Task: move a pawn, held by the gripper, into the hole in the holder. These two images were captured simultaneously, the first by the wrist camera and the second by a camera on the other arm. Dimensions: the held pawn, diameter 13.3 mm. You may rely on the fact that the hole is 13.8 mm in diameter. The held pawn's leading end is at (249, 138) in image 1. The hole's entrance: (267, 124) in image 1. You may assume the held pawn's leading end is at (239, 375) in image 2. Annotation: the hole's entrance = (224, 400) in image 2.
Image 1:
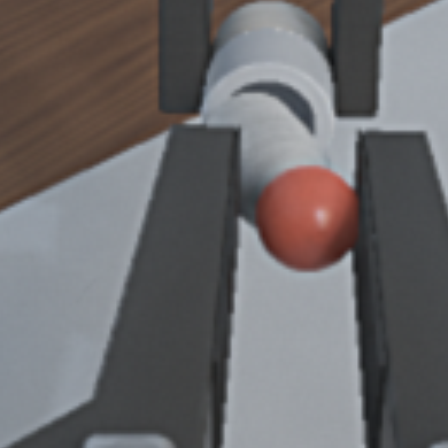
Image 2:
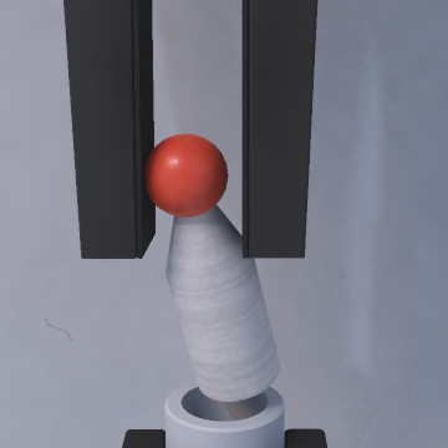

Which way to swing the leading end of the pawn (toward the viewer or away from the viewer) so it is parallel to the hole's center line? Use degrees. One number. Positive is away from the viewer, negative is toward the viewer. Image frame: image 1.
-13.5

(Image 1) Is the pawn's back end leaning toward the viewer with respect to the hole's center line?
yes

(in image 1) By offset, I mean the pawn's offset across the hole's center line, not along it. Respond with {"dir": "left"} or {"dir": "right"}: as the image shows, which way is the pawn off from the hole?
{"dir": "left"}

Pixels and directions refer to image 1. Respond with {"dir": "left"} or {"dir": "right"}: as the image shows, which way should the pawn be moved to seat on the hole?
{"dir": "right"}

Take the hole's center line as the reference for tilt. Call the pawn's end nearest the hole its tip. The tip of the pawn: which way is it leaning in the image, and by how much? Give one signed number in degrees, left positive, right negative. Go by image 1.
12.1°
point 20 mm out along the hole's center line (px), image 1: (263, 197)
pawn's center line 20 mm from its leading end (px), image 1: (280, 180)
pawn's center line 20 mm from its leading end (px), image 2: (210, 265)
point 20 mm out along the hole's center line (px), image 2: (224, 278)
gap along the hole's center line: 4.2 mm
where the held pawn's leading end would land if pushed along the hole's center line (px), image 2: (239, 400)
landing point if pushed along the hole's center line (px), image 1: (250, 124)
